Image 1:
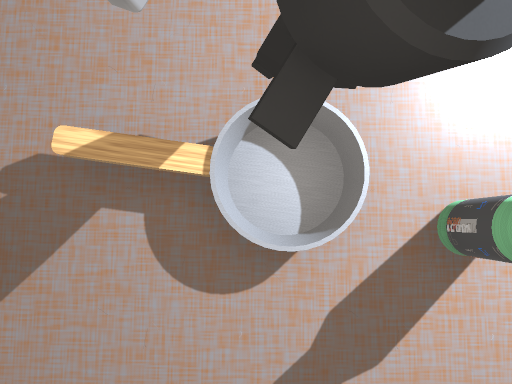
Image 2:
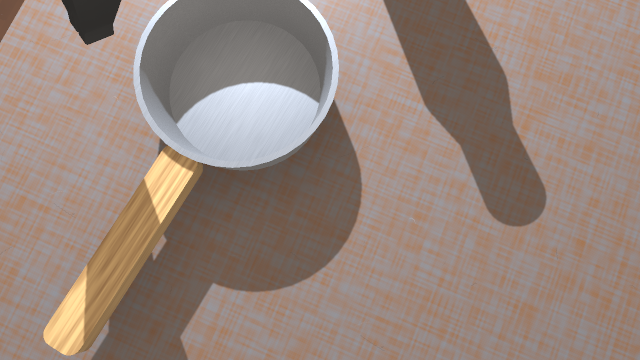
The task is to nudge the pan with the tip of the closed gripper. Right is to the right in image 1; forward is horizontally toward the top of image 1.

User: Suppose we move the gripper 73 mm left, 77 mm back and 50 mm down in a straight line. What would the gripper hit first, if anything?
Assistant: The pan
